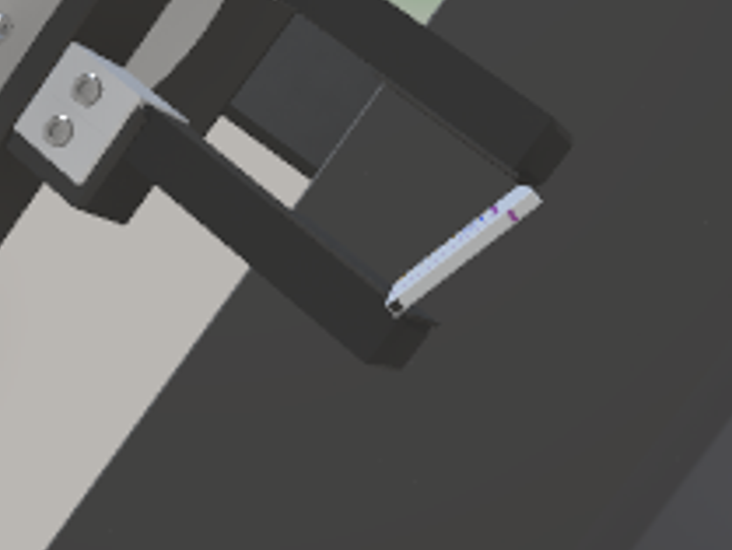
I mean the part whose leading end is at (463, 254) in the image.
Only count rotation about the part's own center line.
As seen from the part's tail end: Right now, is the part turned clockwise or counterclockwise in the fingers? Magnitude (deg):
15 degrees counterclockwise
